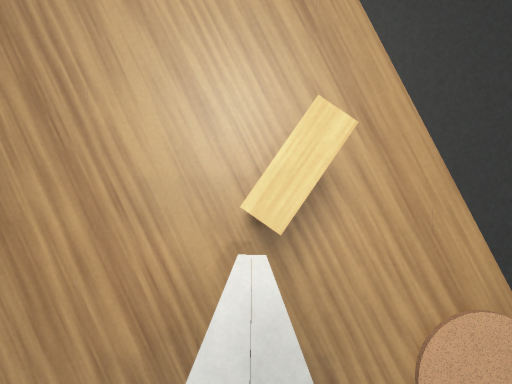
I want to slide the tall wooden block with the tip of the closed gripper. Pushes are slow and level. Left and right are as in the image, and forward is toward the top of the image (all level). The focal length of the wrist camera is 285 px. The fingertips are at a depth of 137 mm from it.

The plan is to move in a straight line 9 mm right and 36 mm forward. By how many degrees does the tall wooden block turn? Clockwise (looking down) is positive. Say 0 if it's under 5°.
6

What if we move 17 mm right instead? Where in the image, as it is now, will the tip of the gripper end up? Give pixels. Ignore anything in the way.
(287, 265)

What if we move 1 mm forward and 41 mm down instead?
(251, 250)

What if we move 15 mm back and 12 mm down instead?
(251, 290)

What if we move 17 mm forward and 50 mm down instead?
(252, 223)
